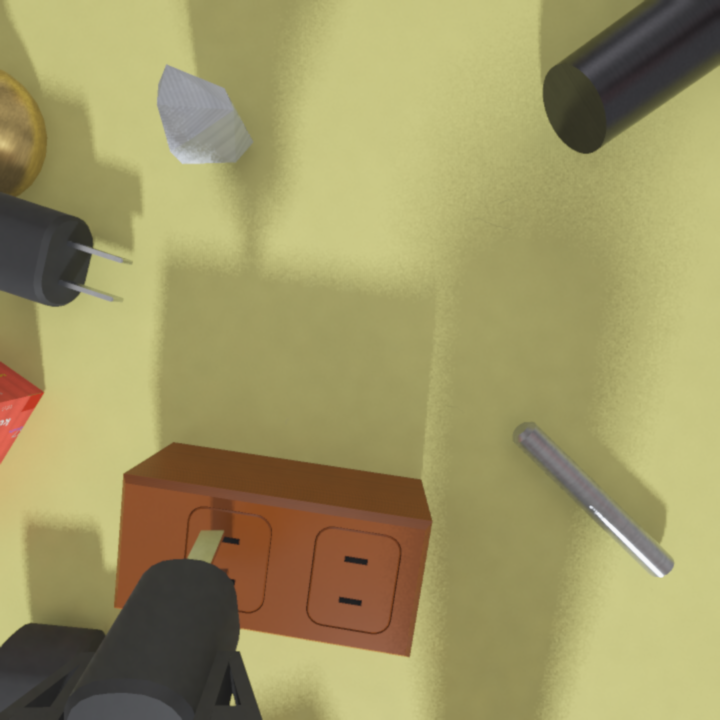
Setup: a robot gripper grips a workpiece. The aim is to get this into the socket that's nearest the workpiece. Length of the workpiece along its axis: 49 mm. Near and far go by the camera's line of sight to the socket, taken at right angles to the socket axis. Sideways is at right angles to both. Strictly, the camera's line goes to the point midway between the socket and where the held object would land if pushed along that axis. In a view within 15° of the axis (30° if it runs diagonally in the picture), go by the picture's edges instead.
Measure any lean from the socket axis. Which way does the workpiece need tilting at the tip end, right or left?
Right
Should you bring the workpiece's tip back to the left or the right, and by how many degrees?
The right, 8.8°
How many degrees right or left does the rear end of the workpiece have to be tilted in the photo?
8.8° left.
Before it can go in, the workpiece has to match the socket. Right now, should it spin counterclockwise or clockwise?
clockwise
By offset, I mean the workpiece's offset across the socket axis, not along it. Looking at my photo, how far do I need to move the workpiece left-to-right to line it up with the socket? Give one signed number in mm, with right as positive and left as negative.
+3.9 mm
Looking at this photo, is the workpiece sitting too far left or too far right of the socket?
It's sitting too far left.
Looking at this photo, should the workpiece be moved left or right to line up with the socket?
It should be moved right.
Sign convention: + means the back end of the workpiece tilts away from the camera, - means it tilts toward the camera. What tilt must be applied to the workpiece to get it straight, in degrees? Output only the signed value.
-6.9
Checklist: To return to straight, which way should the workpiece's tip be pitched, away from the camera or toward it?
The tip should be pitched 6.9° away from the camera.
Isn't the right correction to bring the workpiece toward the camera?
No
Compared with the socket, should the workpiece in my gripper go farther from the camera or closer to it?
It should go farther from the camera.
